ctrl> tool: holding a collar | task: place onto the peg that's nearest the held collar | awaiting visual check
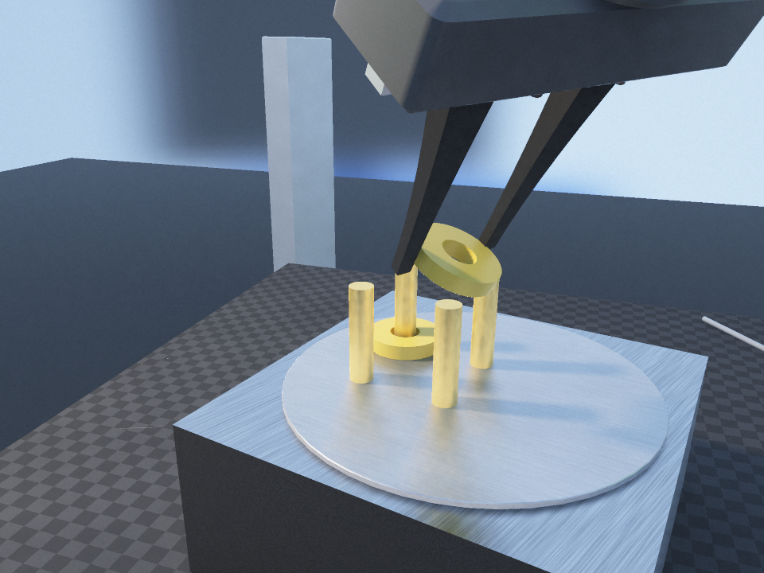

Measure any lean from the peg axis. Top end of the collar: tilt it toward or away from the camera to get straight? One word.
away
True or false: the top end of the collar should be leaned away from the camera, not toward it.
True
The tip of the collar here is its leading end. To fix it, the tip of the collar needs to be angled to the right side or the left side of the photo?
It needs to be angled to the right side.
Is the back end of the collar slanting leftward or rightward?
It slants rightward.
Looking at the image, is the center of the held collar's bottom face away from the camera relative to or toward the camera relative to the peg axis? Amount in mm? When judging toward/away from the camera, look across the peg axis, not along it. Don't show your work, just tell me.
Away, 0.1 mm
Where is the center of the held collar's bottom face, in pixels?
(451, 266)
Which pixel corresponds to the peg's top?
(448, 304)
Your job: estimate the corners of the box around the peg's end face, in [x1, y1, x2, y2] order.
[435, 299, 462, 309]
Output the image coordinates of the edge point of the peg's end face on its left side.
(435, 303)
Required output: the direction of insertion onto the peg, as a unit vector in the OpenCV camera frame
[-0.01, 0.94, 0.34]
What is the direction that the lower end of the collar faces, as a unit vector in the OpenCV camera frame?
[-0.39, 0.75, 0.54]
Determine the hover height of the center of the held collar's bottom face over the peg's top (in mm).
16.7 mm
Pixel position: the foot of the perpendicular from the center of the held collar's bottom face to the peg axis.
(450, 266)
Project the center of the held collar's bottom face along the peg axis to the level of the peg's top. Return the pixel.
(449, 304)
